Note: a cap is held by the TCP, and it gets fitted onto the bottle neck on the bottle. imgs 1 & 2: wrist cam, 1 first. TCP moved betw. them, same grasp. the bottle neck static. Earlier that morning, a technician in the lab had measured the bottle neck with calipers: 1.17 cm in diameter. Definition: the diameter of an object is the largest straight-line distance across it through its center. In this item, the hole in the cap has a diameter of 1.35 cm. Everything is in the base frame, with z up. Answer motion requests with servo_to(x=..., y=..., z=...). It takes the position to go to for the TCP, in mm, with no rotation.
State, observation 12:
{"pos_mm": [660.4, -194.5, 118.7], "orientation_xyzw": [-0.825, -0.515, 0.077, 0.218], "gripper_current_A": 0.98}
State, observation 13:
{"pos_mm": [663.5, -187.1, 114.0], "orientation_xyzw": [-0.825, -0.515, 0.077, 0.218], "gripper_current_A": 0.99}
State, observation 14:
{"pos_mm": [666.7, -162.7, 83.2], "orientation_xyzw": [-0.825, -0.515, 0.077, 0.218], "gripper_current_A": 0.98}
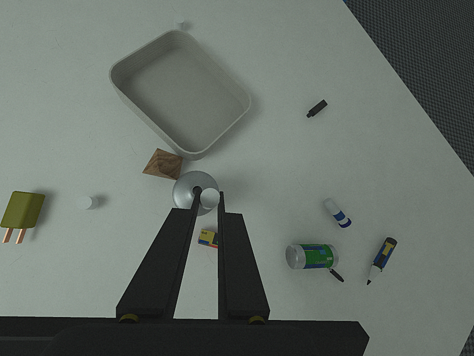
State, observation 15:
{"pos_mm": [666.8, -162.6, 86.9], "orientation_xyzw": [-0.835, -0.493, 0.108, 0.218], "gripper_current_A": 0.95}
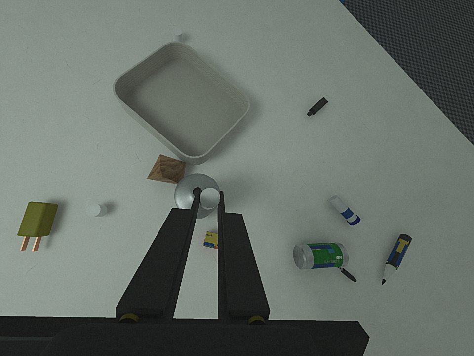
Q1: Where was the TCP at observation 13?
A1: [663.5, -187.1, 114.0]
